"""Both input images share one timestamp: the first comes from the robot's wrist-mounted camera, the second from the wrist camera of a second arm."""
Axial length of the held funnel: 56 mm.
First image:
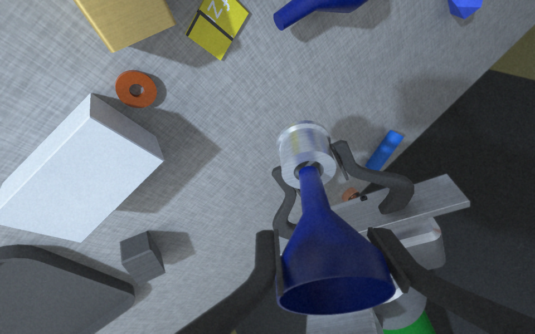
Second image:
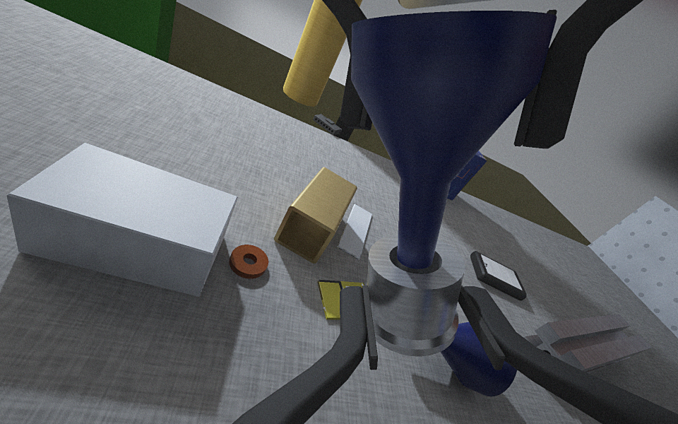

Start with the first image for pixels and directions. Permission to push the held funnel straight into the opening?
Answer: Yes. It's lined up and straight, so guide it straight in.
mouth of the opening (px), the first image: [308, 171]
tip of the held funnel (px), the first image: [308, 172]
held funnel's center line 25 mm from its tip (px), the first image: [317, 216]
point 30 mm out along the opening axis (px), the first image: [319, 226]
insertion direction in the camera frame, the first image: [-0.02, -0.70, 0.72]
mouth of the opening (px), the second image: [415, 257]
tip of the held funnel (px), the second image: [414, 258]
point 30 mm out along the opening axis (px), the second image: [428, 153]
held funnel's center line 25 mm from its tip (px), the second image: [425, 173]
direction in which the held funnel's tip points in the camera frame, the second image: [0.01, 0.89, 0.45]
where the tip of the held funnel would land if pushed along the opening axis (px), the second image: [414, 258]
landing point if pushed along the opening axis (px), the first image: [308, 172]
